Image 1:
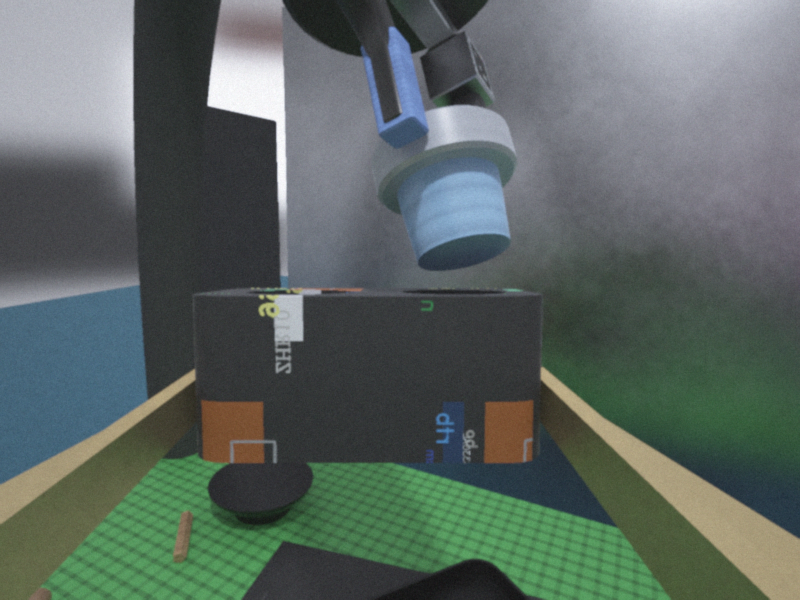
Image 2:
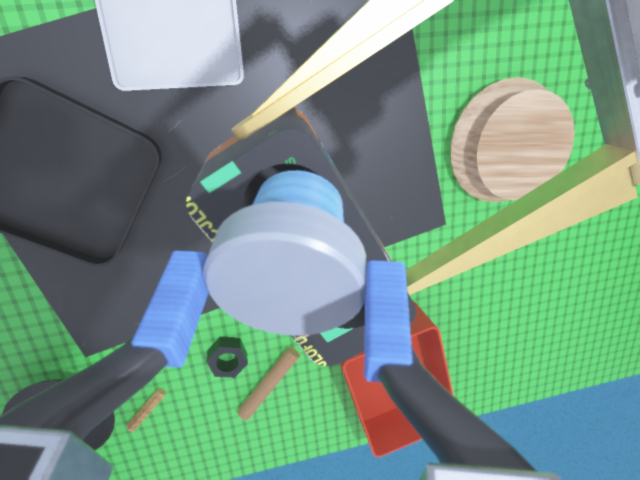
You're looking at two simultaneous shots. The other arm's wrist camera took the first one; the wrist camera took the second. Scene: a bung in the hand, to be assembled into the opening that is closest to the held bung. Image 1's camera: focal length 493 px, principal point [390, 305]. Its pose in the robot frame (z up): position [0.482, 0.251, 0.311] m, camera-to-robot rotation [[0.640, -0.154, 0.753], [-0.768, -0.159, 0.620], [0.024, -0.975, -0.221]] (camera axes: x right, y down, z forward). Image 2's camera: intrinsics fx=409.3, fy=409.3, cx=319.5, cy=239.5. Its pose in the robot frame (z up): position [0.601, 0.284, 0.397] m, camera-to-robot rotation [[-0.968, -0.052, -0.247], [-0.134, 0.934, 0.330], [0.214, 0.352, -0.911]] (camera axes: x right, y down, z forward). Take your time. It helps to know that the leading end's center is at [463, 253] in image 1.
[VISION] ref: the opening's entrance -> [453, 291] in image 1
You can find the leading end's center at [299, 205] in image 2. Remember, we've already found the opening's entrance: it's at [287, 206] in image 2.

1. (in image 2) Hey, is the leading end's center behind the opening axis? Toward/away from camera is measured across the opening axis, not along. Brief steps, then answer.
Image 2: leading end at [299, 205], opening at [287, 206]
Image 1: leading end at [463, 253], opening at [453, 291]
Let g be the gap along the axis, d the offset away from image 2's camera, and s the offset to the right in image 2
s ≈ 3.2 mm
In image 2 it looks 0.0 mm out along the axis: 0.38 g + 0.93 d - 0.03 s = 0.0
In image 1 it looks 8.8 mm out along the axis: 1.0 g + 0.02 d - 0.04 s = 8.8
Solving: g = 9.0 mm, d = -3.6 mm
Answer: no
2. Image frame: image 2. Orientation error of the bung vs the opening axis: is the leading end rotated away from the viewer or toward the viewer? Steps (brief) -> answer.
Leading end at [299, 205]
20 mm back along its center line: [288, 265]
If it were straight, that would be at [305, 241]
The difference has a component of 24.9 px away from the viewer
At about 4.06 px/mm, that's 24.9 / 4.06 = 6.1 mm
Its tail end leans asin(6.1 / 20) = 18° that way, so its leading end points toward the viewer
Answer: toward
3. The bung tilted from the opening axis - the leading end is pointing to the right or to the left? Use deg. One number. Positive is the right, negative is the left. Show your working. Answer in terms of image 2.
Leading end at [299, 205]
20 mm back along its center line: [288, 265]
If it were straight, that would be at [305, 241]
The difference has a component of 19.3 px to the left
At about 4.63 px/mm, that's 19.3 / 4.63 = 4.2 mm
Its tail end leans asin(4.2 / 20) = 12° that way, so its leading end points to the right
Answer: +12
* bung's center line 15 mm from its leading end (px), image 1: [449, 195]
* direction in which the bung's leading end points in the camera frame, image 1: [0.18, 0.95, -0.25]
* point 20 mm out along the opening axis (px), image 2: [290, 238]
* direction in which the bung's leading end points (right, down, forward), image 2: [0.09, -0.71, 0.70]
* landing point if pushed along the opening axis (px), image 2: [297, 193]
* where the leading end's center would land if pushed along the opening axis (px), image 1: [463, 292]
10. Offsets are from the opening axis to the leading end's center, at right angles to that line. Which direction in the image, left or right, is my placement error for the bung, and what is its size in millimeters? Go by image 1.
Right, 2.4 mm
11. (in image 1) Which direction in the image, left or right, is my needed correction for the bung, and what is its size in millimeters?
Left, 2.4 mm
